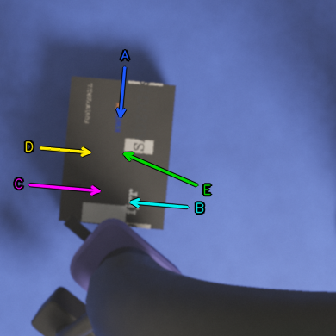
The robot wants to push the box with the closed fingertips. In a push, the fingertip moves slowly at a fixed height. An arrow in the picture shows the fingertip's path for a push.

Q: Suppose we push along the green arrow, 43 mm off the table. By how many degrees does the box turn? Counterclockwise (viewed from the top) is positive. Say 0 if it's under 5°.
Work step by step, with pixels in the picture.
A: The push goes from (196, 185) to (124, 153).
In the picture, it goes mostly left.
The center of mass is at (117, 153).
The push's line passes through the center of mass.
Pushing left, through the center of mass, slides it with almost no turn.
Answer: 0
